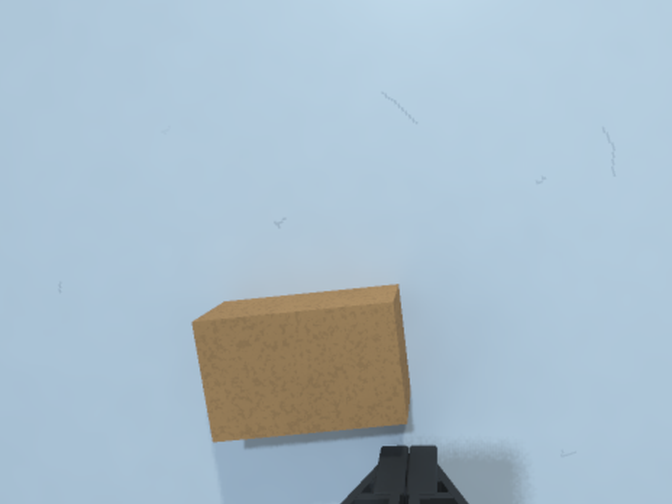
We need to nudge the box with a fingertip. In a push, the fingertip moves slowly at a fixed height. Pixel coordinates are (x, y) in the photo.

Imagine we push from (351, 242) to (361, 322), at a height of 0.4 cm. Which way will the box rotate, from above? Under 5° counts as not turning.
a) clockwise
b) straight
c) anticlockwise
a
